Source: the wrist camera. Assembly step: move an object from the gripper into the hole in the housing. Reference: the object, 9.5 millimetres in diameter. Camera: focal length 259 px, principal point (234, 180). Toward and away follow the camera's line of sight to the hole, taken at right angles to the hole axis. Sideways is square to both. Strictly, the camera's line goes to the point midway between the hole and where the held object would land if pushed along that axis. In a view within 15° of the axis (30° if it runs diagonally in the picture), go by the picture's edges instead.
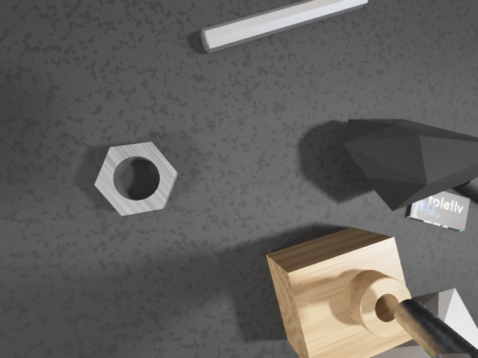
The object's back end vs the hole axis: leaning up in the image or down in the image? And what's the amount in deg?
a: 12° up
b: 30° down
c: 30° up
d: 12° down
d
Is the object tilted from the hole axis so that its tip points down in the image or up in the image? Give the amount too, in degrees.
Up, 12°
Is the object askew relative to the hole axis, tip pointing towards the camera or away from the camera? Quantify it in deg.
Away, 5°
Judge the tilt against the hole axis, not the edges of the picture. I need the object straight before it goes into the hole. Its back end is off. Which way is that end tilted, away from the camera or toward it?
Toward the camera.
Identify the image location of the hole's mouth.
(387, 307)
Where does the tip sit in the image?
(407, 311)
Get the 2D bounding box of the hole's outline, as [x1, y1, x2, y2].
[375, 293, 399, 322]
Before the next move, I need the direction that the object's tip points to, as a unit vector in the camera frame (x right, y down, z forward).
[0.00, -0.11, 0.99]
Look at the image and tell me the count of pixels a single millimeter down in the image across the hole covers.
2.9
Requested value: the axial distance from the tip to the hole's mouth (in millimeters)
8.4 mm
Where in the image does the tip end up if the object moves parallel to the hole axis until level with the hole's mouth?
(387, 299)
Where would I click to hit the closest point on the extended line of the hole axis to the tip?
(407, 320)
